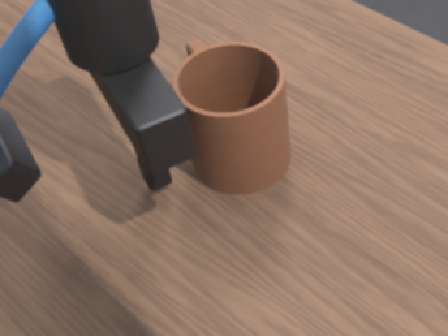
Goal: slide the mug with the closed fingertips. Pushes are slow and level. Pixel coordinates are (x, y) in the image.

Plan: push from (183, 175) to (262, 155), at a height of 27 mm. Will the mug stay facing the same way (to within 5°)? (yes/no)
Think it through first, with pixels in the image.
In the image, it goes mostly right.
The center of mass is at (233, 120). Projected to the push's height, it's at (234, 127).
The push's line passes below the center of mass.
Pushing right, below the center of mass, turns it counterclockwise.
Answer: no
